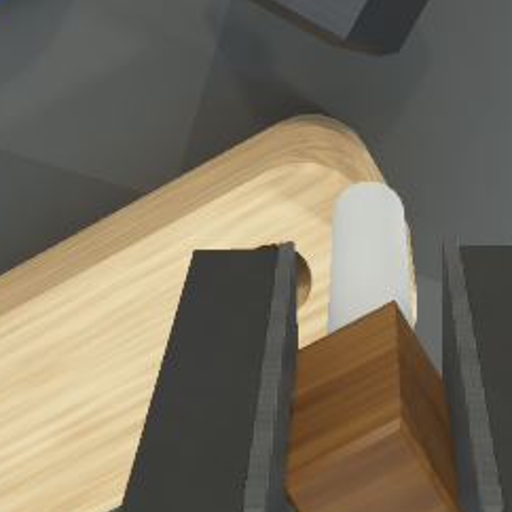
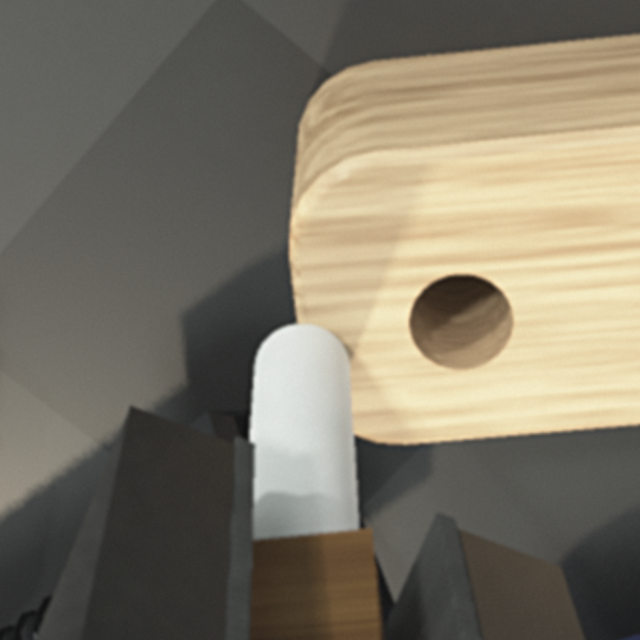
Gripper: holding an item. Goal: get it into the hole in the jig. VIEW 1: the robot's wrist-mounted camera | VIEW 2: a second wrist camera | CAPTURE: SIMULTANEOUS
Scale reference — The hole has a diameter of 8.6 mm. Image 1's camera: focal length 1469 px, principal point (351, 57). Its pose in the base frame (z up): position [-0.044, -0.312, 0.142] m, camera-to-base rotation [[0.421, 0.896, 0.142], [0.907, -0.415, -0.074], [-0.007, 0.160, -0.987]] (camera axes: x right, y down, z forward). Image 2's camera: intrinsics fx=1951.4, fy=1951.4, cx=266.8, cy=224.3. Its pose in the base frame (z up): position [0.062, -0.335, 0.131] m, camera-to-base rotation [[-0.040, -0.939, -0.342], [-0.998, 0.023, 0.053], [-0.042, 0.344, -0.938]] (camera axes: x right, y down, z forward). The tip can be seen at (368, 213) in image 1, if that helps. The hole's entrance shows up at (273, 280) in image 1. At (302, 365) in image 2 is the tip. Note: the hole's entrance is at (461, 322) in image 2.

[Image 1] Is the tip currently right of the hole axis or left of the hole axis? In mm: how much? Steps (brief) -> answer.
Tip at (368, 213), hole at (273, 280)
Gap along the axis ≈ 1.5 mm
Pushed straight in, it lands at (368, 209)
Its miss has a component of 87.5 px right
Scale that way ≈ 8.92 px/mm
Offset = 87.5 / 8.92 = 9.8 mm
Final answer: 9.8 mm right

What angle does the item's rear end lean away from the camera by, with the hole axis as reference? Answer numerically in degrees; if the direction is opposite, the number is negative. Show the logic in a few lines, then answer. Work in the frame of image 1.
If it were straight, the item would be seen about 15° from end-on
It's seen about 19° from end-on
Its rear end leans 19 - 15 = 4° away from the camera, so its tip points toward the camera
Final answer: 4

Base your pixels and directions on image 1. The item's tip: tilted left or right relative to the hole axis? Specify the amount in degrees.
0°

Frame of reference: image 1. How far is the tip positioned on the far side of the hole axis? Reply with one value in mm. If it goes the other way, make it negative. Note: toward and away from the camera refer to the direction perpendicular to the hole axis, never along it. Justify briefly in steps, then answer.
Image 1: tip at (368, 213), hole at (273, 280)
Image 2: tip at (302, 365), hole at (461, 322)
Let g be the gap along the axis, d the offset away from image 1's camera, and s the offset to the right in image 1
s ≈ 9.8 mm
In image 1 it looks -9.2 mm out along the axis: 0.31 g + 0.95 d - 0.09 s = -9.2
In image 2 it looks 2.0 mm out along the axis: 0.39 g - 0.74 d - 0.55 s = 2.0
Solving: g = 1.4 mm, d = -9.2 mm
Final answer: -9.2
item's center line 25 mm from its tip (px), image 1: (370, 299)
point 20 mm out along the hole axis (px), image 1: (261, 343)
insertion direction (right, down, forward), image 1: [0.01, -0.16, 0.99]
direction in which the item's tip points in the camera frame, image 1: [0.01, -0.22, 0.98]
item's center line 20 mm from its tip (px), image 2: (301, 465)
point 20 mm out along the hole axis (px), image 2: (475, 429)
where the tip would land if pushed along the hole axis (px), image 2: (303, 358)

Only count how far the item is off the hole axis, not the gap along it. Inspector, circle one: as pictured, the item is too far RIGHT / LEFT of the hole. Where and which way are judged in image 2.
Left

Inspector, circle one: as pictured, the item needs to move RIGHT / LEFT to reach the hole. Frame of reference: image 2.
Right

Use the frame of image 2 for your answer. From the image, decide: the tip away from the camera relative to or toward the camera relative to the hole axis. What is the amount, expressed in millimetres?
2.9 mm away
